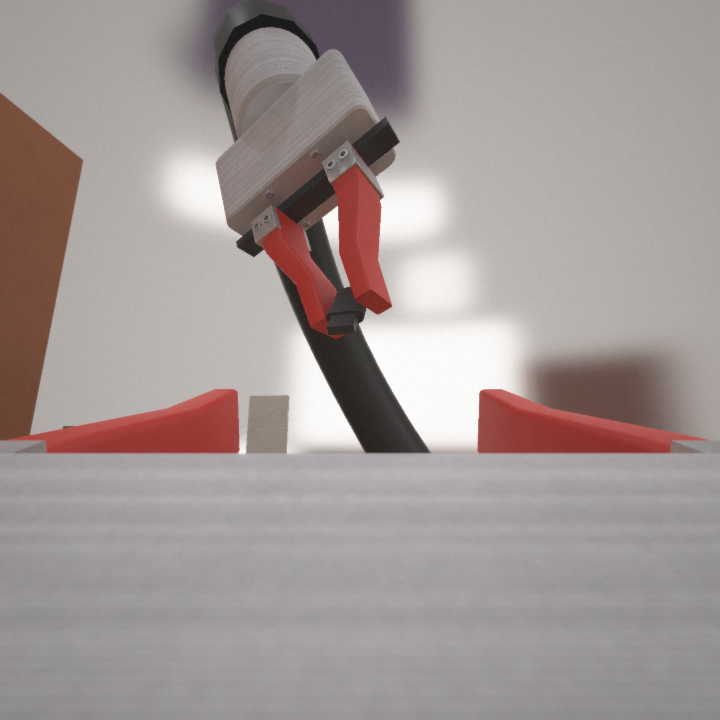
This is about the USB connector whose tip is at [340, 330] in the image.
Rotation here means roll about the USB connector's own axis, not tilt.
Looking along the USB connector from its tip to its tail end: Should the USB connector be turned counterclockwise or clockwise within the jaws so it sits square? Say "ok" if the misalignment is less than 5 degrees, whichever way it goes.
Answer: counterclockwise
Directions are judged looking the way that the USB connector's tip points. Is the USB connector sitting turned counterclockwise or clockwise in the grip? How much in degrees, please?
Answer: counterclockwise, 25.5 degrees
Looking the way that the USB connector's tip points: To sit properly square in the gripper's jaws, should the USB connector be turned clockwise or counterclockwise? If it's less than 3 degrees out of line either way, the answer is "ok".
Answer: clockwise
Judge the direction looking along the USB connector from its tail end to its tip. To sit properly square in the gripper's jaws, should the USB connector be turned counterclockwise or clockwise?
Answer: clockwise
